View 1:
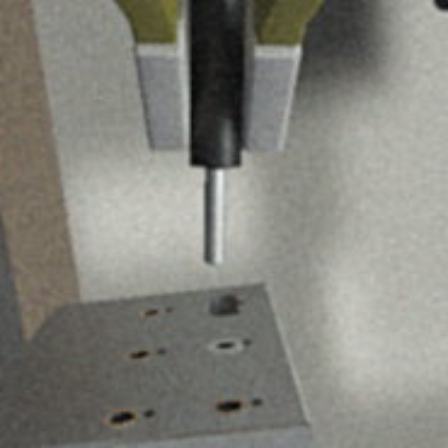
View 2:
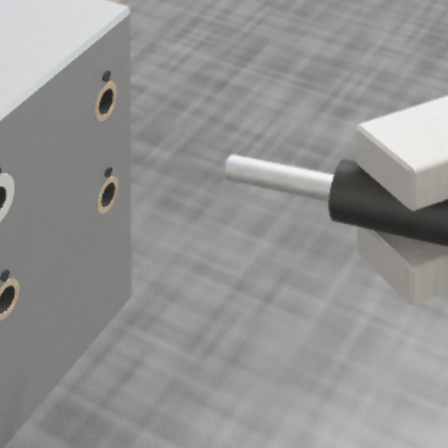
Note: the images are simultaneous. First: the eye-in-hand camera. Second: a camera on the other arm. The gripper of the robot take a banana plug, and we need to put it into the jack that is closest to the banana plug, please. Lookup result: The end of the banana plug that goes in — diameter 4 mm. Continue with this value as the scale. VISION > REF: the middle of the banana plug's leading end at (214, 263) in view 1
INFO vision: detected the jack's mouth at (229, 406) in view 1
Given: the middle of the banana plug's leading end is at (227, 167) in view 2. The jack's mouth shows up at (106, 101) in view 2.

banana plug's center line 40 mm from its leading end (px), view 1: (217, 31)
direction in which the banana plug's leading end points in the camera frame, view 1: [-0.01, 0.95, 0.30]
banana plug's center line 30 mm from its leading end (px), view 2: (421, 207)
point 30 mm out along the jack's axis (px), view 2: (267, 155)
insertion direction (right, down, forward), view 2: [-0.84, -0.26, 0.47]
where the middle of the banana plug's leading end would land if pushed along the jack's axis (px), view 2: (87, 118)
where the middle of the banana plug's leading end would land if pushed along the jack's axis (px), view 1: (229, 392)

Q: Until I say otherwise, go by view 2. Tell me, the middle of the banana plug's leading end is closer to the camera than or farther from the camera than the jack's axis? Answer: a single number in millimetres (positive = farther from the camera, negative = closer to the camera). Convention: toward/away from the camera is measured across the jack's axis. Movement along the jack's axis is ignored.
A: -5

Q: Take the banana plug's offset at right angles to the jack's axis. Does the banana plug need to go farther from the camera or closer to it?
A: Farther from the camera, by 5 mm.

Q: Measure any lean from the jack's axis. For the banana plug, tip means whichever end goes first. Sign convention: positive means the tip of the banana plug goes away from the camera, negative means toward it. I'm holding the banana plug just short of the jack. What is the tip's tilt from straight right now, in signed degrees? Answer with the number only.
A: 2

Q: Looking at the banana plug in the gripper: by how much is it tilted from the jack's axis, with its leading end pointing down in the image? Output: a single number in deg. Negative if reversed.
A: 7

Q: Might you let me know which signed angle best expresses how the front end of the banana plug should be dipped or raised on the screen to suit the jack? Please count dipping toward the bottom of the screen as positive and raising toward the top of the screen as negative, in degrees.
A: -7°

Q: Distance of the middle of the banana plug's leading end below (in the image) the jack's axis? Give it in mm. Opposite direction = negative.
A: 4

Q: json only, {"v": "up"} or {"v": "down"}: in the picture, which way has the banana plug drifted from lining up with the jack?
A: {"v": "down"}

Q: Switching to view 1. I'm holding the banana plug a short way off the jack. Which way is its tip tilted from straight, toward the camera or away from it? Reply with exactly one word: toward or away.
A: away
